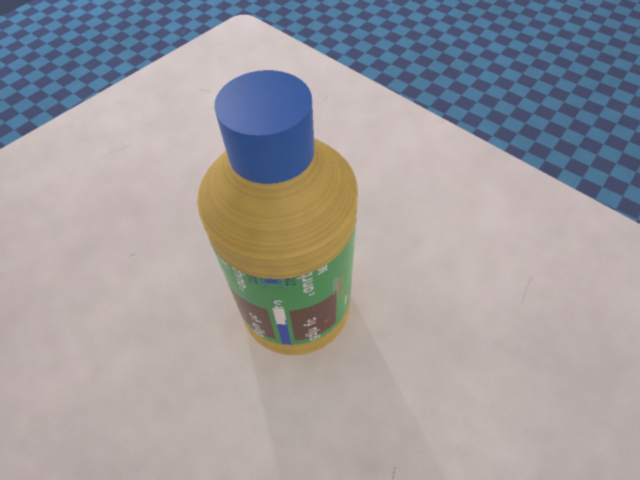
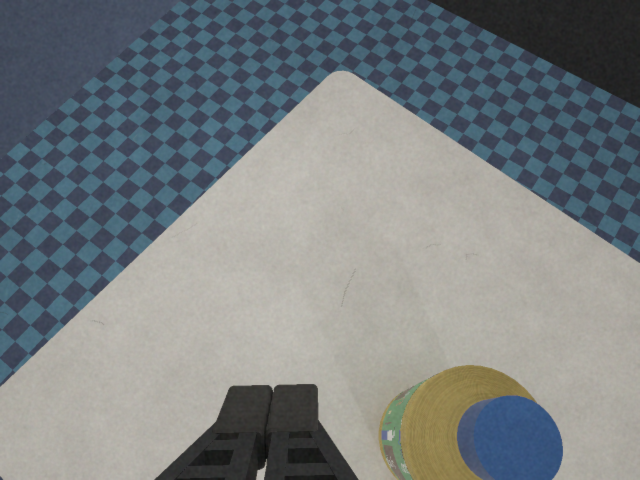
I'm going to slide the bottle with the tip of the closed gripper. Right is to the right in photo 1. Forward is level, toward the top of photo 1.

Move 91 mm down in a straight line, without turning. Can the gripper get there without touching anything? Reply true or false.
true
